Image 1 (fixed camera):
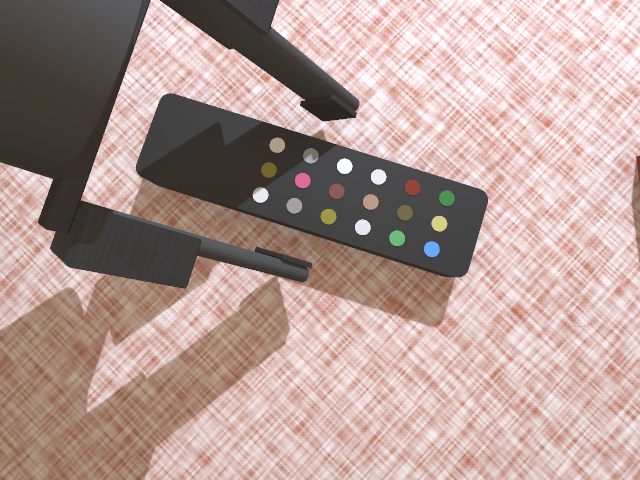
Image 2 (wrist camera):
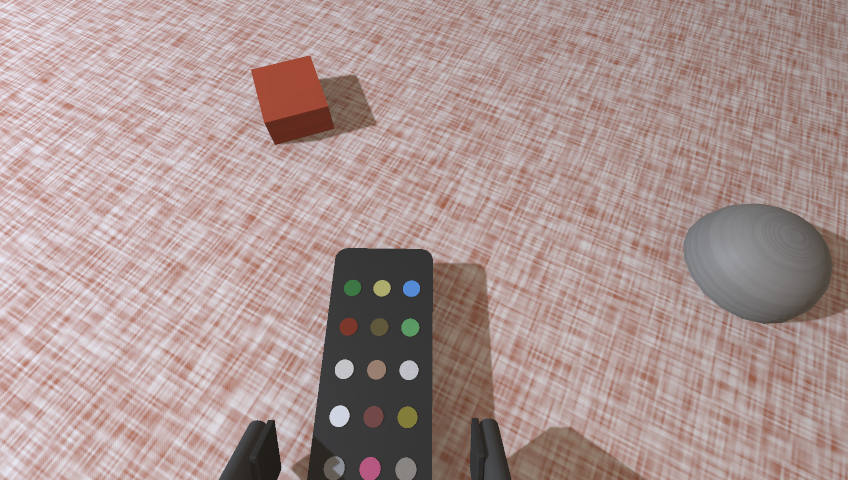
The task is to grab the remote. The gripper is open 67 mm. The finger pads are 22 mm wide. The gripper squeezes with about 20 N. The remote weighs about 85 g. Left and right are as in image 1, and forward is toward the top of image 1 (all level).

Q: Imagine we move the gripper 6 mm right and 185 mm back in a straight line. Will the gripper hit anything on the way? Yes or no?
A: Yes
